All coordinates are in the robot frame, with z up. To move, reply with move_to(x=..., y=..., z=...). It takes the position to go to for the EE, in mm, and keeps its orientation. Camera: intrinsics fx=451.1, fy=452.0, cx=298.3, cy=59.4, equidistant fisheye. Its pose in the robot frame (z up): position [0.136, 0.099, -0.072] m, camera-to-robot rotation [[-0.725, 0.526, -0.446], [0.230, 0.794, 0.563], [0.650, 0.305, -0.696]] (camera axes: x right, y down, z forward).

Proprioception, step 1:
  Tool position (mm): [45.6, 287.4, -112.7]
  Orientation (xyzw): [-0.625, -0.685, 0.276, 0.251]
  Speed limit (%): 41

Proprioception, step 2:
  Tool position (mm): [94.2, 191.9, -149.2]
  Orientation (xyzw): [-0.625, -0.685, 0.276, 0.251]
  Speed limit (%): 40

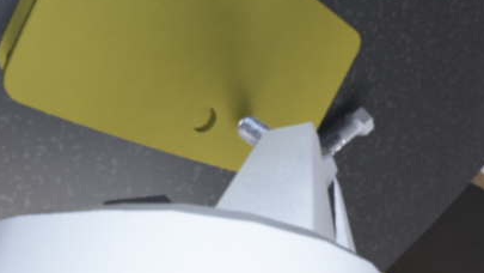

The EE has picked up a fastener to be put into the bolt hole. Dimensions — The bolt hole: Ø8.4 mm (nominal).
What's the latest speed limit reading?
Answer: 40%

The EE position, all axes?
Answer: [94.2, 191.9, -149.2]

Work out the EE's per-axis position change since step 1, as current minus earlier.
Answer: [48.6, -95.5, -36.5]

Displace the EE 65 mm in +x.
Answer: move_to(x=159.2, y=191.9, z=-149.2)
